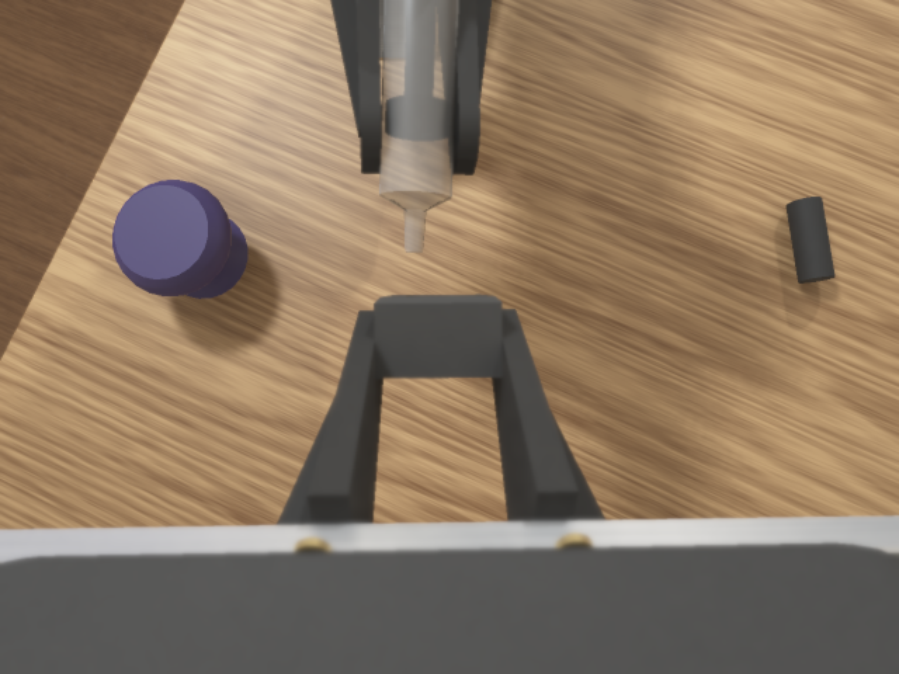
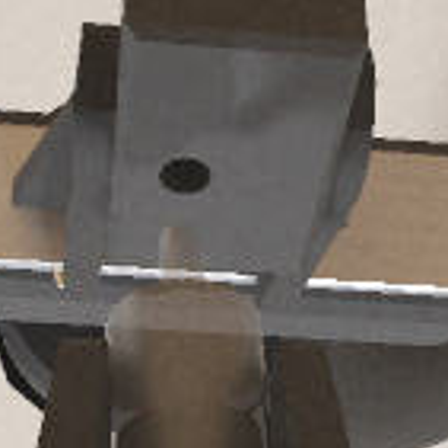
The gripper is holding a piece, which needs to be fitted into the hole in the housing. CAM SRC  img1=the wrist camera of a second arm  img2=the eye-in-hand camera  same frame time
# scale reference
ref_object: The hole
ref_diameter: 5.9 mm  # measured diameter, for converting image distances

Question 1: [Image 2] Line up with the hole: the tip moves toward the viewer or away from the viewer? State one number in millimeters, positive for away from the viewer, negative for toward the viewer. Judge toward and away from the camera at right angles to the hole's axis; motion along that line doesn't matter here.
+1.2
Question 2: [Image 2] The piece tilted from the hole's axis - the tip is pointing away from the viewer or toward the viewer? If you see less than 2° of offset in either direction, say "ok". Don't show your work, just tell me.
ok
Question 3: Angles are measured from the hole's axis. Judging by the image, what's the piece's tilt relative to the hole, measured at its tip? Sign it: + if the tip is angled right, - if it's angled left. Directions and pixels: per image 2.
-2°
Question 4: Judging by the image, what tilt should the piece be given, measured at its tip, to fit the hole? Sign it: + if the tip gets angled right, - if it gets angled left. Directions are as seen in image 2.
2°
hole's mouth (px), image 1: [417, 295]
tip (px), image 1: [413, 252]
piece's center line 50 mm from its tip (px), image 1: [421, 20]
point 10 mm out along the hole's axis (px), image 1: [417, 250]
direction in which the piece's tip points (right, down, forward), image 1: [-0.03, 1.00, 0.07]
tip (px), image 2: [179, 235]
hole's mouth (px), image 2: [185, 176]
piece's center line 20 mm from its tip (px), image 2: [186, 389]
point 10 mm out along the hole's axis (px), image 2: [185, 245]
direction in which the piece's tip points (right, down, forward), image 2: [-0.05, -0.84, 0.54]
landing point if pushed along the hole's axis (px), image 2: [179, 168]
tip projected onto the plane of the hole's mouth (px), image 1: [414, 295]
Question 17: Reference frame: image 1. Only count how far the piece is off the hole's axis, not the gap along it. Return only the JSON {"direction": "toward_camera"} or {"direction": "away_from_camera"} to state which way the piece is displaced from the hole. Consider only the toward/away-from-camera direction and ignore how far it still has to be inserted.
{"direction": "away_from_camera"}
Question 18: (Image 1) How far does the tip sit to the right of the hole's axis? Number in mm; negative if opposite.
-0.7
